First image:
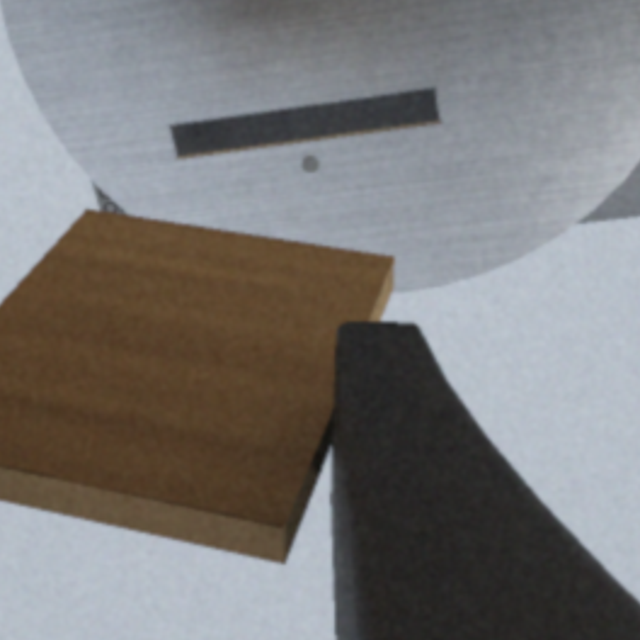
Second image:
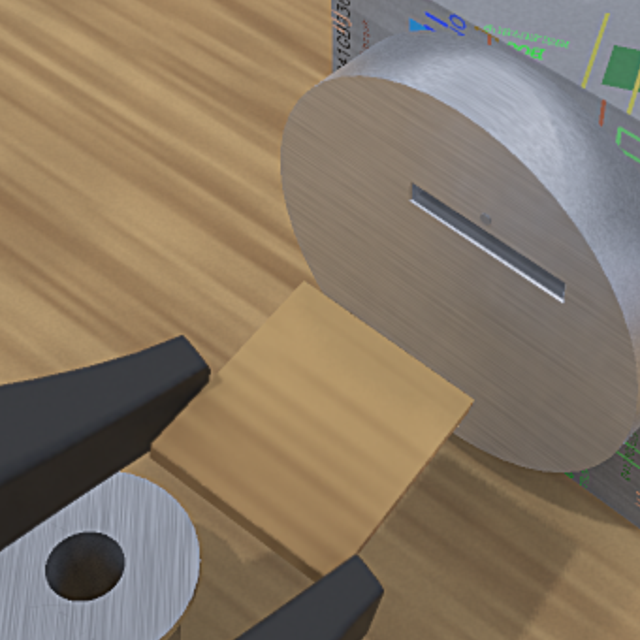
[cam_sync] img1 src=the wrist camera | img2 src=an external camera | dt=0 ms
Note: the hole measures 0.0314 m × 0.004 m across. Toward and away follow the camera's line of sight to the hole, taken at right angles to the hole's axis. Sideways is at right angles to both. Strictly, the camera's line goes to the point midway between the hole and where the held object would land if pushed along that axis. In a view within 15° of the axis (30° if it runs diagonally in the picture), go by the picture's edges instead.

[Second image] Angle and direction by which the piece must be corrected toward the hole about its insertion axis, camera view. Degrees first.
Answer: 13° counterclockwise
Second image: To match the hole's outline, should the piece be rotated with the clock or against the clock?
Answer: against
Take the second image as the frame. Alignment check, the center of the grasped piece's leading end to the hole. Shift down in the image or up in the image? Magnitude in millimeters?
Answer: Up, 2.5 mm
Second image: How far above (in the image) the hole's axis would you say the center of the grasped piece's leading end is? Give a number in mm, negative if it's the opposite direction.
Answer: -2.5
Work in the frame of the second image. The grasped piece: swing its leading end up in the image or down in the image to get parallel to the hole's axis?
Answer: Down
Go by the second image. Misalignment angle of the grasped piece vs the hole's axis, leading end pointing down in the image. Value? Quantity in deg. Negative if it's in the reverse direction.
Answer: -8
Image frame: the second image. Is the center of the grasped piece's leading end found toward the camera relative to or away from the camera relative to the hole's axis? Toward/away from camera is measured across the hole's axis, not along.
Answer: Toward
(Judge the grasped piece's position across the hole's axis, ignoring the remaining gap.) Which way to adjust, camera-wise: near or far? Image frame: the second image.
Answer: Far.
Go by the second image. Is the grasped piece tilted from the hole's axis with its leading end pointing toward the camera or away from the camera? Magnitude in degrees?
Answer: Away, 4°
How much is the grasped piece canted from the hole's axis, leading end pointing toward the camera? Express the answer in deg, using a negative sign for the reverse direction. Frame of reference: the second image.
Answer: -4
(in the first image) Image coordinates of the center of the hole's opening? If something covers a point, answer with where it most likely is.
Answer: (302, 124)
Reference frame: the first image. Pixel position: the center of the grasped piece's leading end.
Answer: (236, 246)
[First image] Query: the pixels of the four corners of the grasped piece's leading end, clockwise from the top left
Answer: (87, 207), (395, 255), (393, 288), (89, 238)
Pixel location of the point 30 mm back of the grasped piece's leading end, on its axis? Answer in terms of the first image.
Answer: (107, 446)
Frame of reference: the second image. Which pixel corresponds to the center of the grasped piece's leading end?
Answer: (386, 344)
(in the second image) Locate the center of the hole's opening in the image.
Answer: (484, 240)
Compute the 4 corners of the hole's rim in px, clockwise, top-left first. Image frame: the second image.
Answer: (411, 183), (564, 283), (561, 300), (410, 200)
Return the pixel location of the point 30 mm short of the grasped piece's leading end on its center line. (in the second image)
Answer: (264, 487)
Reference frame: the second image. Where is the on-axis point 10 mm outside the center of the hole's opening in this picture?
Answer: (443, 275)
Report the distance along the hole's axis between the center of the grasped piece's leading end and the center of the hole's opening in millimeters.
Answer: 26.7 mm
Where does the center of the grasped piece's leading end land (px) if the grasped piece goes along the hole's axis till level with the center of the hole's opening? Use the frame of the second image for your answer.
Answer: (501, 247)
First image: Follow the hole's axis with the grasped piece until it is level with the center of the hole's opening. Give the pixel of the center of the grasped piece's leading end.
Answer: (276, 135)
